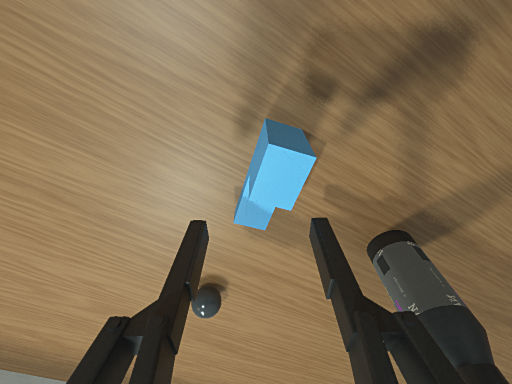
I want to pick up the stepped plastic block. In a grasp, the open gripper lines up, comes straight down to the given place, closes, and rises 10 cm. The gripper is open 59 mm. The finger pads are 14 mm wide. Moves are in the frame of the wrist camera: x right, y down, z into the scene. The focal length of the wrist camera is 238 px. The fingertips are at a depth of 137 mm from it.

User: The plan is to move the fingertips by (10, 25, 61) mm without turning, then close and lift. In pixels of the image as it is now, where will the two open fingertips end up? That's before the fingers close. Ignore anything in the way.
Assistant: (235, 248) and (305, 246)

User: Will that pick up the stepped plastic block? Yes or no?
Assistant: No
